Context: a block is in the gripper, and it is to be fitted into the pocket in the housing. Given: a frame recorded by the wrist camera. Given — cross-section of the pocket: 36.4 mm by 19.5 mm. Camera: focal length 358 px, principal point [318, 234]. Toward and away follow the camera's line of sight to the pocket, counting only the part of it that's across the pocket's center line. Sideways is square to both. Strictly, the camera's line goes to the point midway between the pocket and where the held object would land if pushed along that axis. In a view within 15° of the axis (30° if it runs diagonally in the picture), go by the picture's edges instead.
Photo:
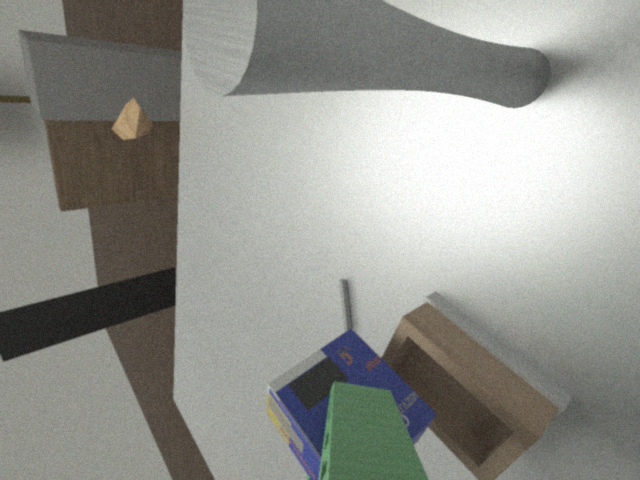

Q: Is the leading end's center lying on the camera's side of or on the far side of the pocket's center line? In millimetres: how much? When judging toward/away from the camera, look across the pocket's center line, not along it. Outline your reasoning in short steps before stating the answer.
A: Leading end at [384, 381], pocket at [441, 398]
Gap along the axis ≈ 9.4 mm
Pushed straight in, it lands at [402, 368]
Its miss has a component of 11.5 px away from the camera
Scale that way ≈ 2.17 px/mm
Offset = 11.5 / 2.17 = 5.3 mm
Answer: far side, 5.3 mm

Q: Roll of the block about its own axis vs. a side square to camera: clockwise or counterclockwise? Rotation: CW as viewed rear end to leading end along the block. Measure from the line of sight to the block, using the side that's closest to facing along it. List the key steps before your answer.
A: Across its leading end, its midline runs from [349, 343] to [426, 425]
Square to the camera, that would run from [351, 338] to [421, 429]
So it's rolled about 13° counterclockwise
Answer: counterclockwise

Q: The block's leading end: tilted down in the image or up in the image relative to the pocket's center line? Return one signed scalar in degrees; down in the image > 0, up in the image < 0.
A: -2

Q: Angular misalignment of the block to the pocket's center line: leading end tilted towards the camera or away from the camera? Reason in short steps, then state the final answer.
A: Leading end at [384, 381]
30 mm back along its center line: [310, 443]
If it were straight, that would be at [313, 434]
The difference has a component of 9.9 px away from the camera
At about 1.83 px/mm, that's 9.9 / 1.83 = 5.4 mm
Its rear end leans asin(5.4 / 30) = 10° that way, so its leading end points towards the camera
Answer: towards
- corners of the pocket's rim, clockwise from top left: [407, 335], [514, 432], [479, 467], [387, 372]
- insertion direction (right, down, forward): [0.74, -0.20, 0.64]
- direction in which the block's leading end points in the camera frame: [0.77, -0.34, 0.54]
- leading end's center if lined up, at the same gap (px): [424, 414]
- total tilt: 11°
